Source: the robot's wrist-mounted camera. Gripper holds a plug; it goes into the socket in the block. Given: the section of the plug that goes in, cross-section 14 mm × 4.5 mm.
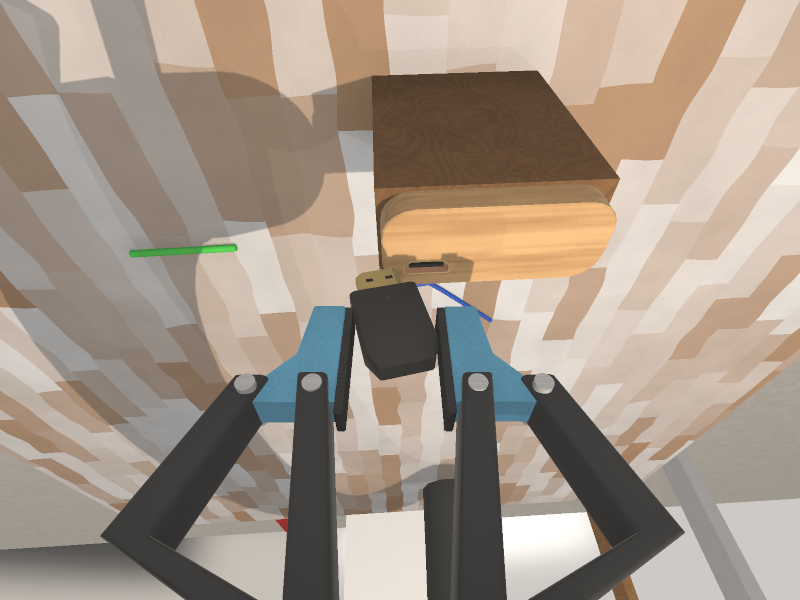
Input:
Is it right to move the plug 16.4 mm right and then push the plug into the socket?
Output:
No. Tilt the plug's back end 12° left, pivoting on its tip. Then make that move, and push it straight in.
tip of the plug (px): (376, 275)
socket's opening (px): (426, 267)
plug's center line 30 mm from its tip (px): (400, 346)
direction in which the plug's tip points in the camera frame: [-0.25, -0.69, 0.68]
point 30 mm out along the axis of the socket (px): (437, 341)
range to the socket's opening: 13.4 cm
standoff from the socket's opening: 1.5 mm
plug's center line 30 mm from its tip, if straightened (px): (378, 351)
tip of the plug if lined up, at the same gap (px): (427, 270)
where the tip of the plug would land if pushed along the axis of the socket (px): (376, 271)
